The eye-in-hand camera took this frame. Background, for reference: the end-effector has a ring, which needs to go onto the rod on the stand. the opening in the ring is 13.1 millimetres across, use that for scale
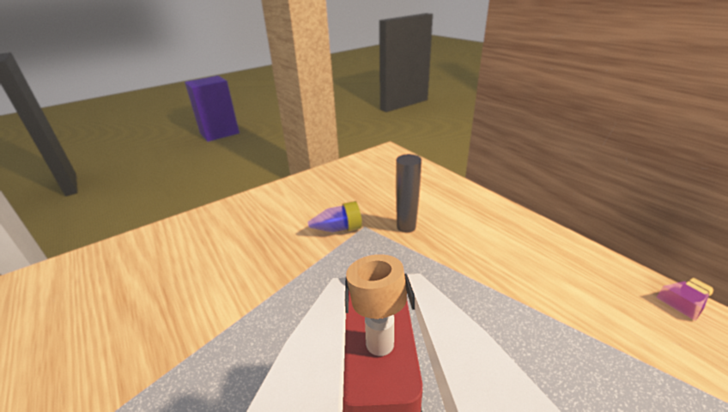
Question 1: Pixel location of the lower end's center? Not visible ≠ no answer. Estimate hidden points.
[379, 299]

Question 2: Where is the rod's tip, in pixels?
[379, 315]

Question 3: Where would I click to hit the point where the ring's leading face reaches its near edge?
[379, 319]

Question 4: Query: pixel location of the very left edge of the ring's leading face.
[352, 302]

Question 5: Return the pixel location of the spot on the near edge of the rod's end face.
[379, 323]

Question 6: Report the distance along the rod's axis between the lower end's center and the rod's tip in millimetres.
11 mm

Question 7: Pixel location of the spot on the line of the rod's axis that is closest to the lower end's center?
[379, 296]

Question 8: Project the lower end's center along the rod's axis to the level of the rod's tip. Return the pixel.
[379, 318]

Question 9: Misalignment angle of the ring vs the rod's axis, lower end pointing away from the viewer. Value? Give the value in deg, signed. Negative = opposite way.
-9

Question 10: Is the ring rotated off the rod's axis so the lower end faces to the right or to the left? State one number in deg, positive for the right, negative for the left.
7

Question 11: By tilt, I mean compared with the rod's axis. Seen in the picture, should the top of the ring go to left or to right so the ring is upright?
right

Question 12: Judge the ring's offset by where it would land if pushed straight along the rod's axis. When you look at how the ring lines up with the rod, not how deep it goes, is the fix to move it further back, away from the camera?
Yes
